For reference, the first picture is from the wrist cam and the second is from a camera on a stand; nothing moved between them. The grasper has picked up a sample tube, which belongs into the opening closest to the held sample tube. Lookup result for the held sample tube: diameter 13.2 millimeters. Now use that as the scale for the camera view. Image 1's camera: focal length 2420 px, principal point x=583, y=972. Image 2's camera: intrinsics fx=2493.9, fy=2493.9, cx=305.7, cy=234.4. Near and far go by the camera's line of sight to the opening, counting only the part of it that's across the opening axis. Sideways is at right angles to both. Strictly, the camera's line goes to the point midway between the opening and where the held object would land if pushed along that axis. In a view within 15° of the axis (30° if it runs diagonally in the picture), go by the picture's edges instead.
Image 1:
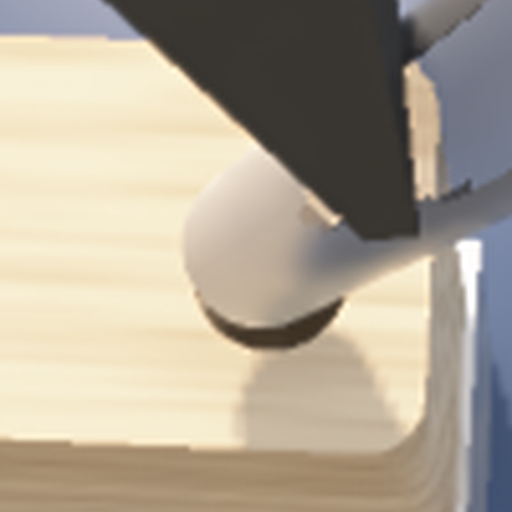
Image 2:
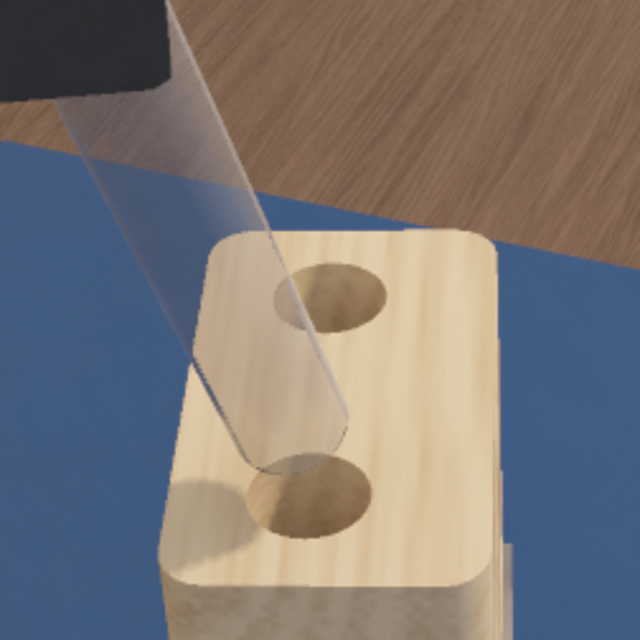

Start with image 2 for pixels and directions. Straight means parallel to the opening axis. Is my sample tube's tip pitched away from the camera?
Yes.

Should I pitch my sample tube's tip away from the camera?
No.

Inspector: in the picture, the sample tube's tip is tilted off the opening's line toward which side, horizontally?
Right

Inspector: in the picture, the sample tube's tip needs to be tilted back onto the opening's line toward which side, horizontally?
Left

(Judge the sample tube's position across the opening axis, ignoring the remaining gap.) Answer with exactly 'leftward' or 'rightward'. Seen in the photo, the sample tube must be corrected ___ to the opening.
rightward

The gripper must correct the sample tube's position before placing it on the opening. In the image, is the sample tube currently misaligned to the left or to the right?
To the left

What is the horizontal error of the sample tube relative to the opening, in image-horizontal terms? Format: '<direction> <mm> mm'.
left 1.2 mm
